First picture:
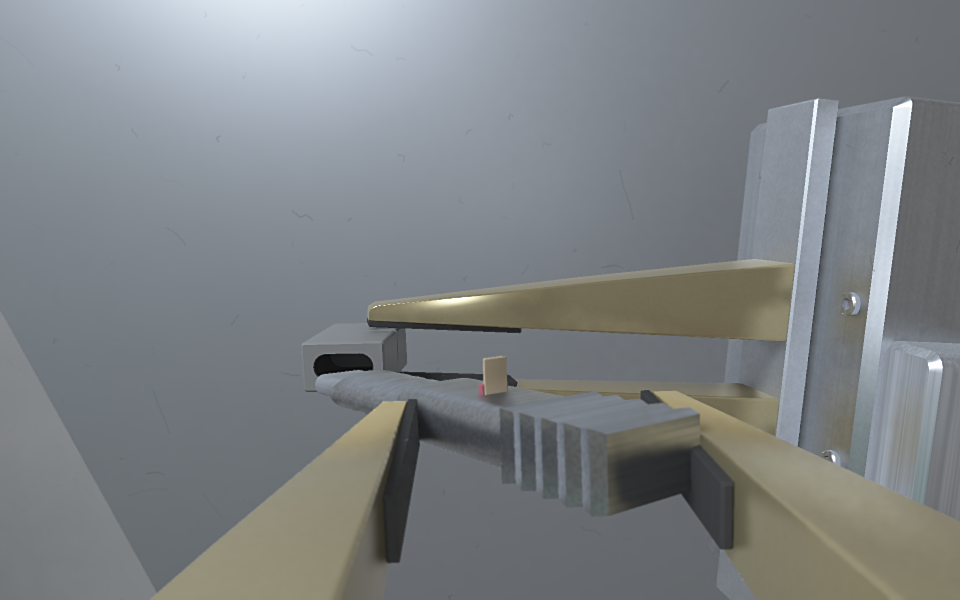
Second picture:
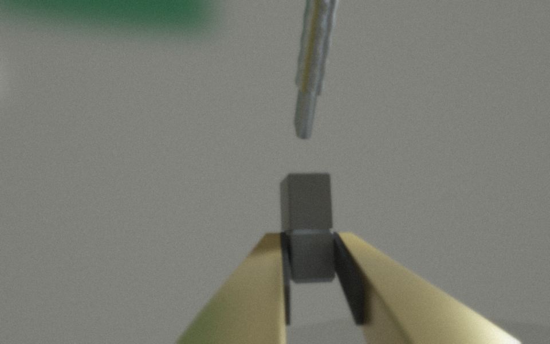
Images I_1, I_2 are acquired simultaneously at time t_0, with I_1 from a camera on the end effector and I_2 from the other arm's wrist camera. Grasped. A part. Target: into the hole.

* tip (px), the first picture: [340, 381]
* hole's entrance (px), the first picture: [343, 367]
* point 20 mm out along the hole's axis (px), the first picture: [312, 393]
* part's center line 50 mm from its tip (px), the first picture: [515, 426]
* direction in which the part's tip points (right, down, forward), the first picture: [-0.58, -0.02, 0.81]
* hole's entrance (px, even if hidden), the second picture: [303, 177]
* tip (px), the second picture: [302, 130]
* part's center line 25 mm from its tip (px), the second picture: [318, 22]
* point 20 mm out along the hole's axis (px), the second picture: [300, 96]
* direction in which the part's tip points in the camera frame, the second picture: [-0.10, 0.85, 0.52]
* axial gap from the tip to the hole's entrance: 11.0 mm
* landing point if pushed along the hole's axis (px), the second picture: [303, 176]
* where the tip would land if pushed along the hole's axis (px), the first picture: [355, 368]
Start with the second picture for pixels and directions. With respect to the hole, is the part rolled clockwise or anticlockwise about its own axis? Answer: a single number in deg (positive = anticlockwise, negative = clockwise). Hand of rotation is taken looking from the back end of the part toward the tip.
-1
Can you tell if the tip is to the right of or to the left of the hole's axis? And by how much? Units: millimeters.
right, 0.2 mm
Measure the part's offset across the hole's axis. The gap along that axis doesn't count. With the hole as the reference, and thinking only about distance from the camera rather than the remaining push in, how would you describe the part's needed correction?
Further from the camera
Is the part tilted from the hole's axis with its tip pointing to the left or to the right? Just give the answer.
left
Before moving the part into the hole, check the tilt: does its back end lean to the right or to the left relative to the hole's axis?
right
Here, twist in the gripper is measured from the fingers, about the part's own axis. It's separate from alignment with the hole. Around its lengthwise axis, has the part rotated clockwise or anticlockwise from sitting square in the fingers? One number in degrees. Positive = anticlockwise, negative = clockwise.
0
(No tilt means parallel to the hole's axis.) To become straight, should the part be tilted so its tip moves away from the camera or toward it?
It should be tilted so its tip moves toward the camera.
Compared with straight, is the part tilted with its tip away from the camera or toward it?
It's tilted with its tip away from the camera.
